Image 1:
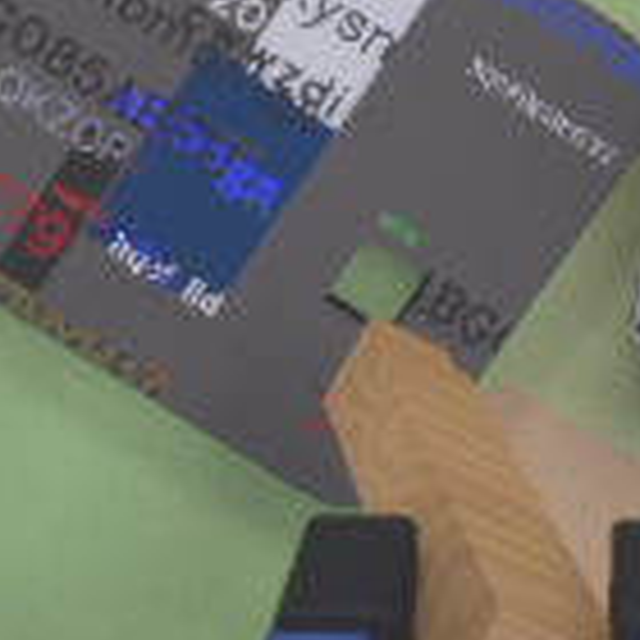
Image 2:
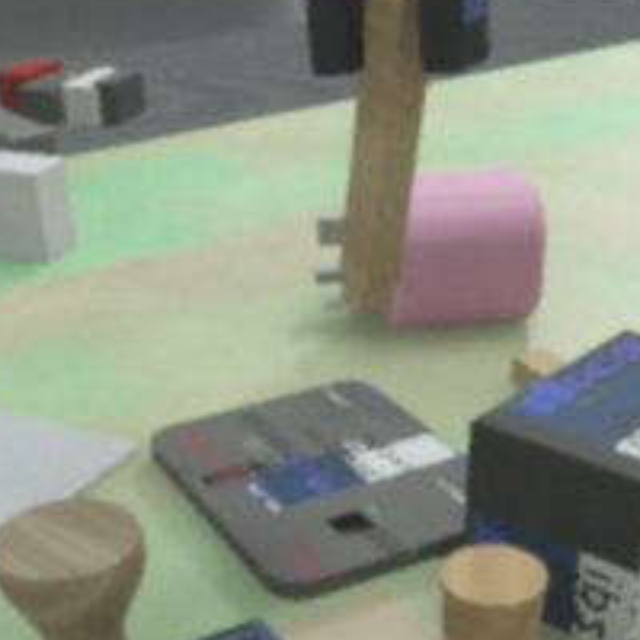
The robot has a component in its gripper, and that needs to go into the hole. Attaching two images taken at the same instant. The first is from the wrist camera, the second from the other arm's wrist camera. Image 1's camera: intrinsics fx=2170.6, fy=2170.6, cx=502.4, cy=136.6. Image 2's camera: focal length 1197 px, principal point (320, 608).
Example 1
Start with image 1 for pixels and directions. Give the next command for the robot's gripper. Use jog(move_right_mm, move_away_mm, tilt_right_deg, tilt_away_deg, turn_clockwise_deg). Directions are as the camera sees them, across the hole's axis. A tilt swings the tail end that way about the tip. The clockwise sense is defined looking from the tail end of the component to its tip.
jog(-0.9, 6.4, -9, -2, 4)

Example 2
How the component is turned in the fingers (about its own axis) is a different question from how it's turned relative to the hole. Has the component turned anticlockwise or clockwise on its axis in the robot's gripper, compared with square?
Clockwise
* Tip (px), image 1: (387, 367)
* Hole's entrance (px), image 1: (377, 289)
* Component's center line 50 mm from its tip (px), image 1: (509, 627)
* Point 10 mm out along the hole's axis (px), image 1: (377, 315)
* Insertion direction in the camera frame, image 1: [-0.06, -0.20, 0.98]
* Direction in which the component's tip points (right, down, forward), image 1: [-0.21, -0.24, 0.95]
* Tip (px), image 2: (365, 303)
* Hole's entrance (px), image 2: (350, 523)
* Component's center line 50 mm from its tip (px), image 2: (398, 32)
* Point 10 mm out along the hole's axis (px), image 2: (349, 483)
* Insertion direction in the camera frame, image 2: [0.03, 0.81, 0.59]
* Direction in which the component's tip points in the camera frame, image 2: [-0.09, 0.74, 0.67]
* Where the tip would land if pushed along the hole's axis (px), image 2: (367, 510)
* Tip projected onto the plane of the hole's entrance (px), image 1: (385, 232)

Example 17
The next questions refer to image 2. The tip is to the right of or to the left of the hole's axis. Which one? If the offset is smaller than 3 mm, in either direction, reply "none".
Right
